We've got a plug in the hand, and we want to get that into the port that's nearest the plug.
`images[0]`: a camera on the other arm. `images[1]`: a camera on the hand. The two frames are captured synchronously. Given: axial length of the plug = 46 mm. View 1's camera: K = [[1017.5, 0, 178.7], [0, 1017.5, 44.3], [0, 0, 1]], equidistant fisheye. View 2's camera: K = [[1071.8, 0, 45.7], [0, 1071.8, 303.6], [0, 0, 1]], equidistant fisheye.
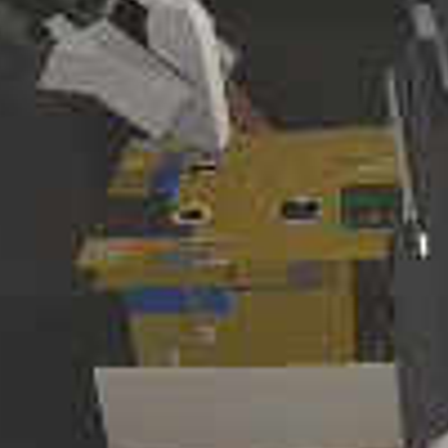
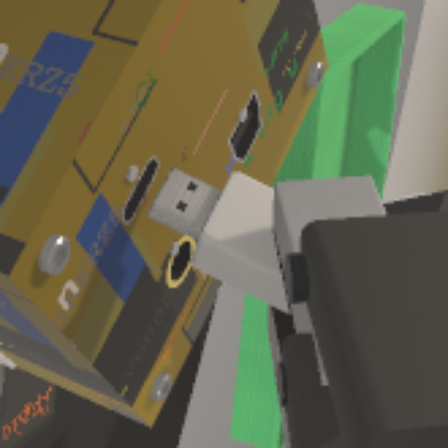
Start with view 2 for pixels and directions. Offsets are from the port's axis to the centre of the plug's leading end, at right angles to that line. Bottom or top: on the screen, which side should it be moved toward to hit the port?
bottom
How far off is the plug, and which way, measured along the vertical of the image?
1 mm toward the top
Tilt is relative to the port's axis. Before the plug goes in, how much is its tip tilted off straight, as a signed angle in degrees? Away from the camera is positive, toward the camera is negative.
-19°
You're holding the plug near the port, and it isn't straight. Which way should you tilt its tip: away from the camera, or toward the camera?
away
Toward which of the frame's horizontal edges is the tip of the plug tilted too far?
Toward the top edge
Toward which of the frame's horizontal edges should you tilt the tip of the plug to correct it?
Toward the bottom edge
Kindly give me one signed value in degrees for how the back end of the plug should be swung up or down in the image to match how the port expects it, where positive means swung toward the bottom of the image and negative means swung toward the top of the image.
-7°
